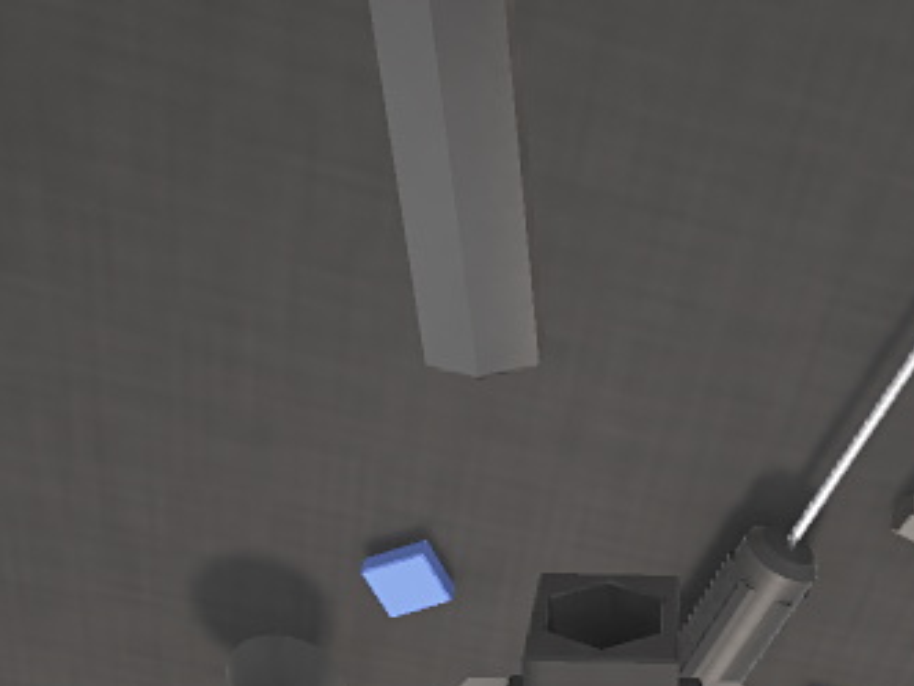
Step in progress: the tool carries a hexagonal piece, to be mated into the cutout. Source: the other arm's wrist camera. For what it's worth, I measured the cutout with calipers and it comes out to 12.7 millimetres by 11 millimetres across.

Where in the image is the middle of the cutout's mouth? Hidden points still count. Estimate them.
[605, 613]

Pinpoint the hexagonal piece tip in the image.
[487, 356]

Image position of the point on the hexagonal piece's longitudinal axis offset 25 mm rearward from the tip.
[450, 56]

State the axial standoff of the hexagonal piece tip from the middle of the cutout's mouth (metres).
0.023 m

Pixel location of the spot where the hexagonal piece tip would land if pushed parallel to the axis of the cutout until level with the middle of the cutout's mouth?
[503, 574]

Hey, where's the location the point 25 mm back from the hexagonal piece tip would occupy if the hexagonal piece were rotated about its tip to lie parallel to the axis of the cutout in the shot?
[465, 54]

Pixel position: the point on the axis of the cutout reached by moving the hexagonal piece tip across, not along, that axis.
[601, 386]

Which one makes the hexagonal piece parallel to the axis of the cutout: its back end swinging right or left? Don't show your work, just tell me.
right

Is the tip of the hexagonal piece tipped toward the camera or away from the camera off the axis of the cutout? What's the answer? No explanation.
away

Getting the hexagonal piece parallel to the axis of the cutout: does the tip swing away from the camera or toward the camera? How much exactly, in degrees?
toward, 3°

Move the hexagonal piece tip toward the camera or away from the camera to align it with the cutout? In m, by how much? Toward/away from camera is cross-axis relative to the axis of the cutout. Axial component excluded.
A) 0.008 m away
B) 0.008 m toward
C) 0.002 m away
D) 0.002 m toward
B
